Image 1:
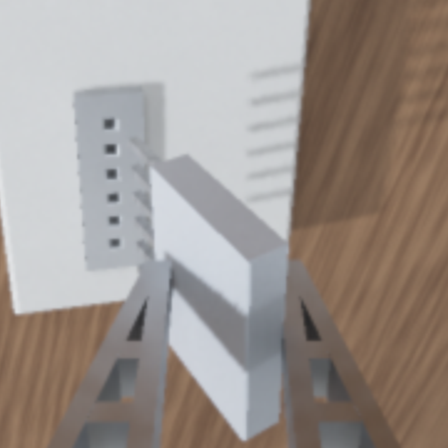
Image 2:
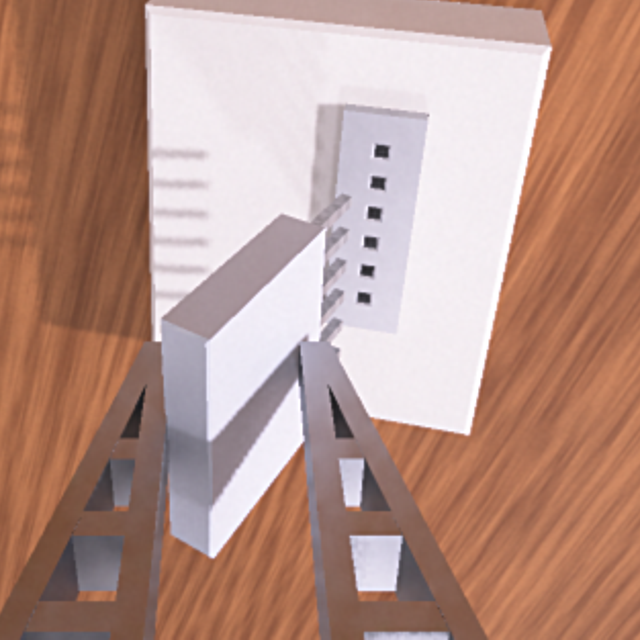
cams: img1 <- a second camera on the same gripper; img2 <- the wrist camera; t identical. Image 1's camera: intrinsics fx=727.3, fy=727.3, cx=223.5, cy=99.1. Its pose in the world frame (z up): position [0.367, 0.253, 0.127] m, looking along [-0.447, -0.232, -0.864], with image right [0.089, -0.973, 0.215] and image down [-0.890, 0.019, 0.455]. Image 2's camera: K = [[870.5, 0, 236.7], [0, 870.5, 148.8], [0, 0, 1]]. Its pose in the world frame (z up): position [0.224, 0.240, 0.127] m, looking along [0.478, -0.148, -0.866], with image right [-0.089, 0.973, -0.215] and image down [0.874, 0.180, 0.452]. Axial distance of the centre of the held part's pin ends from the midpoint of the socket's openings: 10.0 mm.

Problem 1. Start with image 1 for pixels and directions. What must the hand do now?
Tilt the held part's back end 20° to the left, pivoting on its leading end. Move the held part 3.4 mm to the left and 2.0 mm further from the camera. Then guide it straight in.
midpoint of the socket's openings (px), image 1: [113, 187]
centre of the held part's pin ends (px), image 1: [137, 207]
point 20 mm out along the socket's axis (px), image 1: [124, 260]
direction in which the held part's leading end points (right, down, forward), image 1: [-0.54, -0.39, 0.74]
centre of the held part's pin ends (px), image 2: [341, 279]
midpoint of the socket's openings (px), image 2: [371, 229]
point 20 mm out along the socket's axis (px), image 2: [359, 313]
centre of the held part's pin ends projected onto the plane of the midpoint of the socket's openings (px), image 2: [348, 239]
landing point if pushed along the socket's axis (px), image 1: [130, 174]
